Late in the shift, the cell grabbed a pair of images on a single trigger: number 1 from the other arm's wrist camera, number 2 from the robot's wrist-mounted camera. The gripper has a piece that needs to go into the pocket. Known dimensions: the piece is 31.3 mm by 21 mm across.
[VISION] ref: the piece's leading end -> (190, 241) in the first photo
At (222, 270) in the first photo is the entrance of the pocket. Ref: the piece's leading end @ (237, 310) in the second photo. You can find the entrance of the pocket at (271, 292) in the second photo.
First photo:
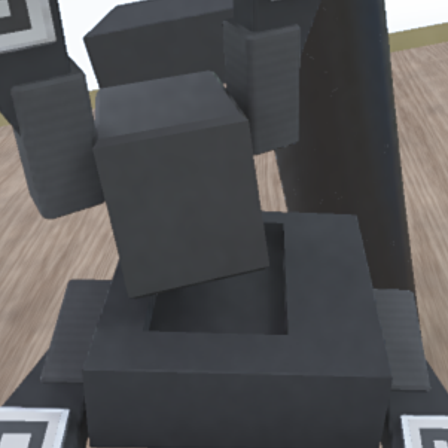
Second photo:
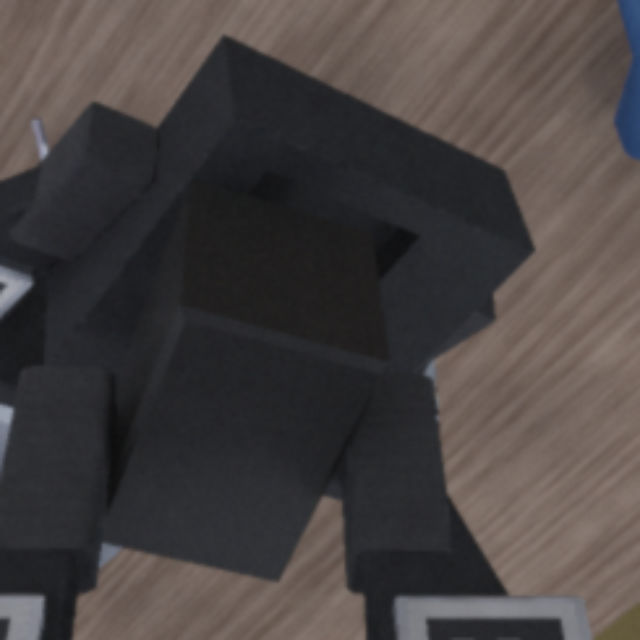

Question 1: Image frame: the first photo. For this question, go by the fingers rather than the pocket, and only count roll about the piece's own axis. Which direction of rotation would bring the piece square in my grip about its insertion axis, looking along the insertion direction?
Counterclockwise
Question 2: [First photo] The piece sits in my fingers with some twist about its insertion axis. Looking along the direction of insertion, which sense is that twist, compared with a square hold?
Clockwise
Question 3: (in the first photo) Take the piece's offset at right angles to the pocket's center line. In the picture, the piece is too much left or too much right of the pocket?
Too much left
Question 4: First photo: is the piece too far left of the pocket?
yes
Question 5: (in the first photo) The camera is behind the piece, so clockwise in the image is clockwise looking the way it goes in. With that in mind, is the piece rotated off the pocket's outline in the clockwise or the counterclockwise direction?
It's rotated off in the counterclockwise direction.
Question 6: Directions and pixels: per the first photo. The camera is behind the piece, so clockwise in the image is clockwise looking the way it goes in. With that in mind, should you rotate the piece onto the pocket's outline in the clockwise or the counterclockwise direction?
Rotate it in the clockwise direction.
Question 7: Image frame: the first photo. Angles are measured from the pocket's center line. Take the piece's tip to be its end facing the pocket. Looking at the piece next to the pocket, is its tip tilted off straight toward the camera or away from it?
Its tip is tilted off toward the camera.
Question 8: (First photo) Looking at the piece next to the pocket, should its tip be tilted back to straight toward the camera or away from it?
Its tip should be tilted back away from the camera.
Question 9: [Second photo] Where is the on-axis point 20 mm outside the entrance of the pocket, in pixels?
(290, 423)
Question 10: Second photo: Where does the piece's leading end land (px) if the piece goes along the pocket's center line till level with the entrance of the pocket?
(233, 277)
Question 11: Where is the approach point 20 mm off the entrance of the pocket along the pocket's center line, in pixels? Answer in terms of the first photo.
(224, 167)
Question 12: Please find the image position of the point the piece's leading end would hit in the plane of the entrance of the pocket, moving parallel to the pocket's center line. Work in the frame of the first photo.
(190, 268)
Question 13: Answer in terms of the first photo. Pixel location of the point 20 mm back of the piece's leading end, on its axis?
(168, 129)
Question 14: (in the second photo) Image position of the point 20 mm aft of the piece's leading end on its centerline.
(233, 427)
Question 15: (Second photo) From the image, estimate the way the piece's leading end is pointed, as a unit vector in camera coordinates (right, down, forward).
[-0.06, -0.50, 0.86]
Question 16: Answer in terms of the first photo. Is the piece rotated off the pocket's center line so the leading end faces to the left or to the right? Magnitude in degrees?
right, 10°
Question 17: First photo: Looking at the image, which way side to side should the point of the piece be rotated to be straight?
Left
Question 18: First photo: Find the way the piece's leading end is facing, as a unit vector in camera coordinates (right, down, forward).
[0.11, 0.91, 0.39]
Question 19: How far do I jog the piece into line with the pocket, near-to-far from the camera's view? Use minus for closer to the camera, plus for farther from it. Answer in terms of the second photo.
+3.5 mm
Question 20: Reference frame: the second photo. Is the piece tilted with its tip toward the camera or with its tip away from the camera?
It's tilted 11° with its tip away from the camera.
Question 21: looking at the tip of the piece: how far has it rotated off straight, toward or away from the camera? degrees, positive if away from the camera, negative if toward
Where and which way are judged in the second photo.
+11°
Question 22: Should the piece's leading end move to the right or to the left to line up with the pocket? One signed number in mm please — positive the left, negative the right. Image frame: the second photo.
-4.3
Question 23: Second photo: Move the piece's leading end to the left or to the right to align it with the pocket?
right
